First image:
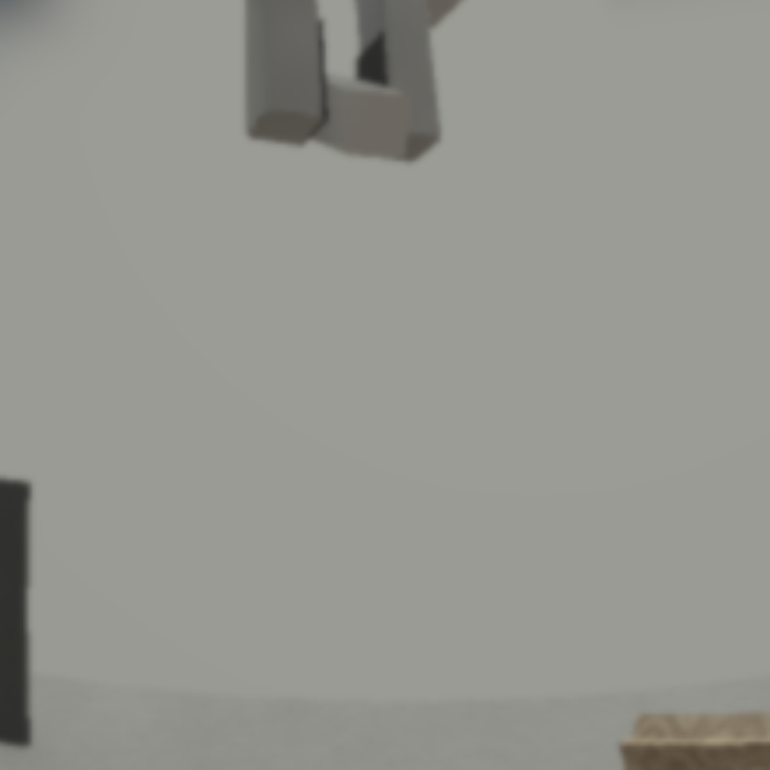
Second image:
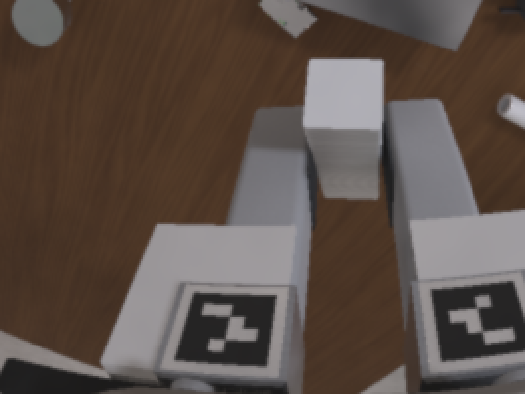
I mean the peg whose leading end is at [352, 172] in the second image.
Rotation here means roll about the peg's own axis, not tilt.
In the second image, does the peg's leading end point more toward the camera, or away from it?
away

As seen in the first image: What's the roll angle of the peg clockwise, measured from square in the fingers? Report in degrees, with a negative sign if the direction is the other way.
-5

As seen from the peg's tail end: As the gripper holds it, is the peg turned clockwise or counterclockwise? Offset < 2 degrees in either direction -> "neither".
clockwise
